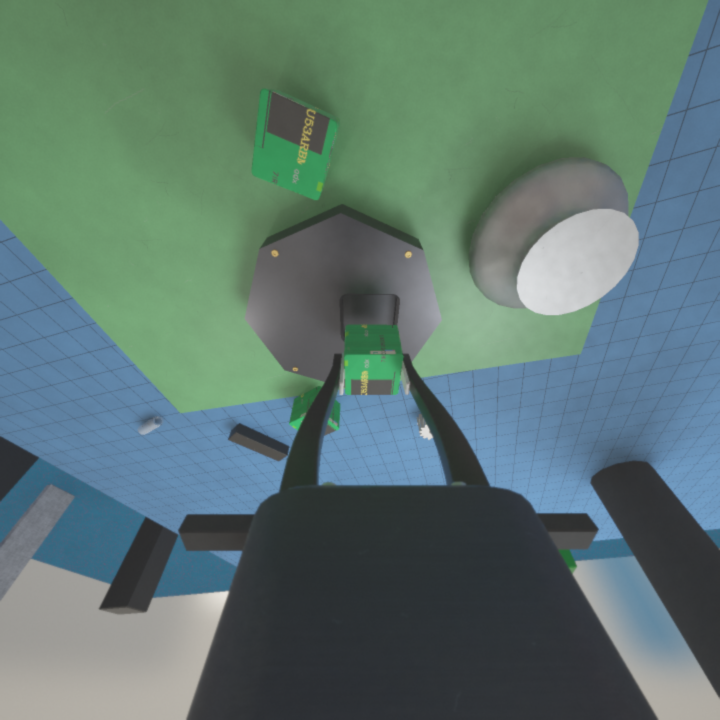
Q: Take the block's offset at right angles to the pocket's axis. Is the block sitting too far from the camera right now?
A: Yes
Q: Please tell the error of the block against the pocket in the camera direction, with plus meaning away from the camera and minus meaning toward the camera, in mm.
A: +8 mm
